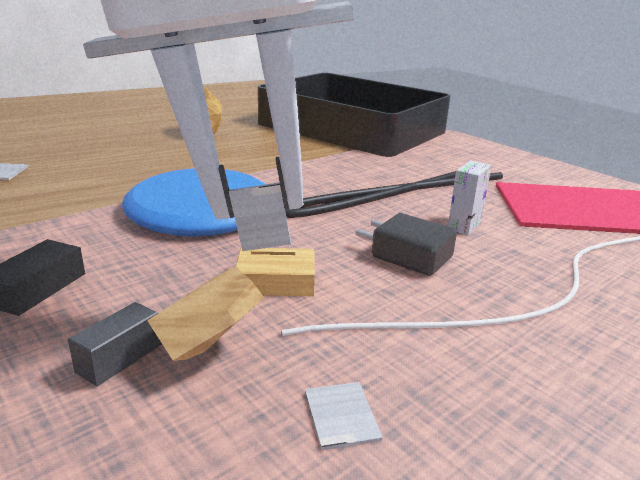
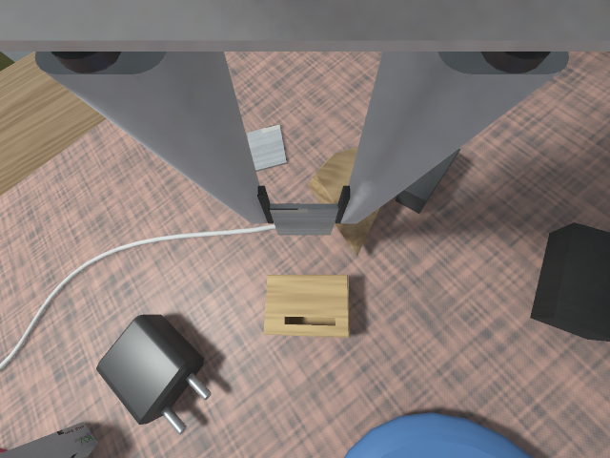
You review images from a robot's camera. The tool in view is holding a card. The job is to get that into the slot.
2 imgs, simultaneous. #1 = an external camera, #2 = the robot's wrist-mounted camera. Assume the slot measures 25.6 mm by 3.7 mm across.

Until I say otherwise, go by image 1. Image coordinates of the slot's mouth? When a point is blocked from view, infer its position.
[273, 253]
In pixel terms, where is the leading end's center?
[266, 247]
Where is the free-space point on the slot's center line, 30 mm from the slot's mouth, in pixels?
[273, 204]
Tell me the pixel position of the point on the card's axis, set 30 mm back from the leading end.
[255, 190]
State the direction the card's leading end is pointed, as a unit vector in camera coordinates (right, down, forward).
[0.13, 0.88, 0.45]
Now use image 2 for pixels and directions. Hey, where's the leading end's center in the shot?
[304, 233]
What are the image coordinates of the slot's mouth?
[309, 321]
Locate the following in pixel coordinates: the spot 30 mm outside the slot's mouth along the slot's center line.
[297, 322]
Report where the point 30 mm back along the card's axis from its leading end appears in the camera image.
[304, 208]
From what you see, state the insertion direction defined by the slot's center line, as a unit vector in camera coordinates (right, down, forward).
[0.17, 0.30, 0.94]
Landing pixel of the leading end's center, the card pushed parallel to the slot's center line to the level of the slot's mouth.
[312, 245]
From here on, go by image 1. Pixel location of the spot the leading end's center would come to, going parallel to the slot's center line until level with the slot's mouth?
[267, 288]
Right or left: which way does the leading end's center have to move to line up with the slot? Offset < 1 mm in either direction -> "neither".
Right
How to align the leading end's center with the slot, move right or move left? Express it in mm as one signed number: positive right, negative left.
3.2
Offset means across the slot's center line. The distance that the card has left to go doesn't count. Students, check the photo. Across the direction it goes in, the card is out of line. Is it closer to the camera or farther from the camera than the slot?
Closer
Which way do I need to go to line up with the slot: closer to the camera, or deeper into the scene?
Deeper into the scene.
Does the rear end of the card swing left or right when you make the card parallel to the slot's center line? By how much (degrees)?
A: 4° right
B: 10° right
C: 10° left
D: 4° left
B
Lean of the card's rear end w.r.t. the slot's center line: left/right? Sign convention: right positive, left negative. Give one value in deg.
-10
